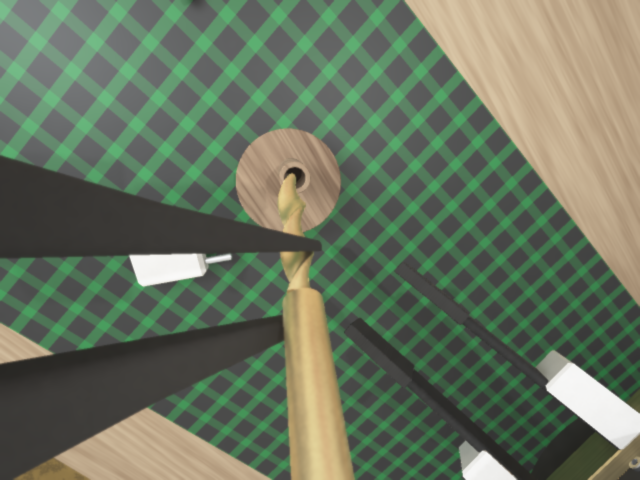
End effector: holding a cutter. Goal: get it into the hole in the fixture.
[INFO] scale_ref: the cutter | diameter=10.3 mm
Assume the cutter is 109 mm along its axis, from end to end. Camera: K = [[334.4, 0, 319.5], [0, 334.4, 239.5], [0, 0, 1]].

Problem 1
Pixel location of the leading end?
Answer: (289, 185)
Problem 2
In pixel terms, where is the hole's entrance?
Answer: (295, 178)
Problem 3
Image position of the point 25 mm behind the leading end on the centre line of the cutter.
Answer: (293, 221)
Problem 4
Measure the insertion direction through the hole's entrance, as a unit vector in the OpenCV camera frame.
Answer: [-0.13, -0.28, 0.95]
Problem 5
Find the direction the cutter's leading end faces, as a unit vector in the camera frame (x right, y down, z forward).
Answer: [-0.13, -0.62, 0.78]
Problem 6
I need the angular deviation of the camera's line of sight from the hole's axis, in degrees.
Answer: 7
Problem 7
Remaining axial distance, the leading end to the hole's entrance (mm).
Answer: Hard to tell when looking along the axis: about 20 to 38 mm. A look from the side would settle it.
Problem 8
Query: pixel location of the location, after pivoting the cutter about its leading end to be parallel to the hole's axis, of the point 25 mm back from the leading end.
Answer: (292, 194)
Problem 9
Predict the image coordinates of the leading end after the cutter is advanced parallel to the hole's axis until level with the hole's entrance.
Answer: (287, 176)
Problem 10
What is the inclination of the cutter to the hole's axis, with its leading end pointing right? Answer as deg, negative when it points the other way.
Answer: -1
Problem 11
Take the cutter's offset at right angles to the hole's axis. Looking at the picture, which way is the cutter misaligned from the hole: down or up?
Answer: Up
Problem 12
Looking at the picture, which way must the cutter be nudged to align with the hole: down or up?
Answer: Down
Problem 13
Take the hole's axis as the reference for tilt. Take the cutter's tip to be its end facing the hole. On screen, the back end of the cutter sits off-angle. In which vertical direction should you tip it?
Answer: Up
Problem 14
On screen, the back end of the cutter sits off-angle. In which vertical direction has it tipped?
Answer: Down
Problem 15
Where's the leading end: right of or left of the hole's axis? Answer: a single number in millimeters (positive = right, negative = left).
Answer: -3.9
